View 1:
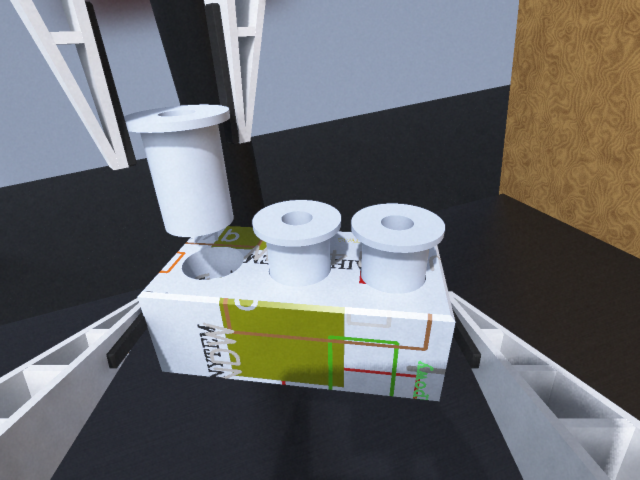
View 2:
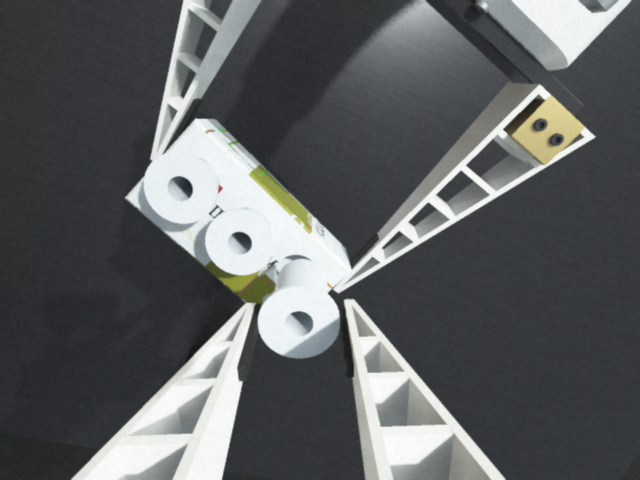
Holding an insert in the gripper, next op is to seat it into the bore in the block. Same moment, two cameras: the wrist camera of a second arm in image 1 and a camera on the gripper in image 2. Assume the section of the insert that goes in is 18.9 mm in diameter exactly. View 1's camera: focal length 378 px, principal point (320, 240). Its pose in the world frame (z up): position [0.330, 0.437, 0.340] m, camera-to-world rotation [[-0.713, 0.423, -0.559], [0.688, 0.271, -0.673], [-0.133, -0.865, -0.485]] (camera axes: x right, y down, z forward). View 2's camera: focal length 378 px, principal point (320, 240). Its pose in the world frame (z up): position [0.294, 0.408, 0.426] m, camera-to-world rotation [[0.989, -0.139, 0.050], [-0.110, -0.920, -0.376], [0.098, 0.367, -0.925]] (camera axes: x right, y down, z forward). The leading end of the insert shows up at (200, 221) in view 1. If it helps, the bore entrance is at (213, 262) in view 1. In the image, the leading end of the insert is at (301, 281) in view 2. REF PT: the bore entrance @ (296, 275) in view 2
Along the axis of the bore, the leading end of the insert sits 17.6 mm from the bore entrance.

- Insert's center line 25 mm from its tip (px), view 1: (181, 133)
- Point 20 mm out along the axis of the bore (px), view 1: (202, 205)
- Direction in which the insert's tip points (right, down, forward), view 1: [0.04, 0.88, 0.47]
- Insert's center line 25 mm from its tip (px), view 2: (299, 315)
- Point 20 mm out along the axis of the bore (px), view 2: (294, 295)
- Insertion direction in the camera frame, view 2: [-0.02, -0.30, 0.95]
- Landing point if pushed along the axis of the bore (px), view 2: (303, 265)
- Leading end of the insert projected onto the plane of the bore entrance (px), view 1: (210, 272)
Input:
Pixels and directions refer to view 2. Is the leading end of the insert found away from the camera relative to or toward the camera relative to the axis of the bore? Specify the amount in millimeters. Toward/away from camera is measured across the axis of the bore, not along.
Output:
Toward, 5.0 mm
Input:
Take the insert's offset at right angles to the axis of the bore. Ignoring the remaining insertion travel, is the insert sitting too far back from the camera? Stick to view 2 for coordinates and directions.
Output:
No.
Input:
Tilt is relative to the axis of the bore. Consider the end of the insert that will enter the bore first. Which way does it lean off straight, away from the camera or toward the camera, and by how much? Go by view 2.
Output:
Toward the camera, 2.1°
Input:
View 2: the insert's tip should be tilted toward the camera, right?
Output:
no
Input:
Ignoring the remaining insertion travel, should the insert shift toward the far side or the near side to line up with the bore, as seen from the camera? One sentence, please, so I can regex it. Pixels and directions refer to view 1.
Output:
It should shift toward the far side.
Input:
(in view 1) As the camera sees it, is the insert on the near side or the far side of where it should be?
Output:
the near side
